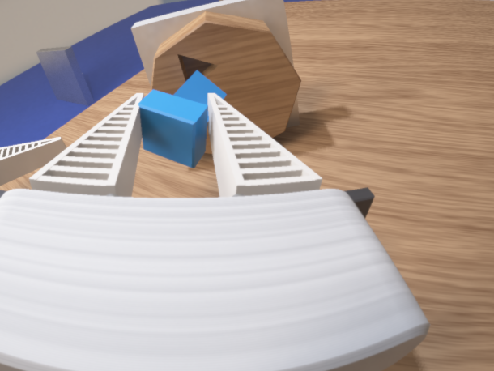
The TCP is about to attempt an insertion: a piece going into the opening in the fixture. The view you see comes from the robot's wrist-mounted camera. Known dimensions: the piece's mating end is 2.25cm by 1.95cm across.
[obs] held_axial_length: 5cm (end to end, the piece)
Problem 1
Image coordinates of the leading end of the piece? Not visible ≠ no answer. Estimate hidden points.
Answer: (207, 87)
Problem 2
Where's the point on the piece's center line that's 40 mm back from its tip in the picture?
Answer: (175, 126)
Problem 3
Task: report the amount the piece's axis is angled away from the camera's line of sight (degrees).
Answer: 39°
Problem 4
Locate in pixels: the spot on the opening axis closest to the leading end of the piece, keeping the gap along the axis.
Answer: (193, 83)
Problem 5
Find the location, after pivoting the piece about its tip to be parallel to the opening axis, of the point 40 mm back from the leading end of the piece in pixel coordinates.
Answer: (206, 124)
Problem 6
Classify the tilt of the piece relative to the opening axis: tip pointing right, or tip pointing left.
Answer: Right
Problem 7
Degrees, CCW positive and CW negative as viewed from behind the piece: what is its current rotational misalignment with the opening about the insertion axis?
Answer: -17°
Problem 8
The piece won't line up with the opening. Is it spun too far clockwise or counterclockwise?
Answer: It's spun 17° too far clockwise.
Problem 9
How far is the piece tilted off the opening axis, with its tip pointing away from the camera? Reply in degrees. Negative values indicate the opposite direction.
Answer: -7
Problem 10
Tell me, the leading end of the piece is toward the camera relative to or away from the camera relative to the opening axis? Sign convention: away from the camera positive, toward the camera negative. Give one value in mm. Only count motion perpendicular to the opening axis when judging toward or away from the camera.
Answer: 2.6
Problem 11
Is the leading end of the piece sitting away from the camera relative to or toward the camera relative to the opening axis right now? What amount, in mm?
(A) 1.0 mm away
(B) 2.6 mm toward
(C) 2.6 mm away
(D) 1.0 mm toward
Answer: C
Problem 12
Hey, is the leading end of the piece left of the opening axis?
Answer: No
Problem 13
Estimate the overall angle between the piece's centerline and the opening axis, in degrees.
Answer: 24°
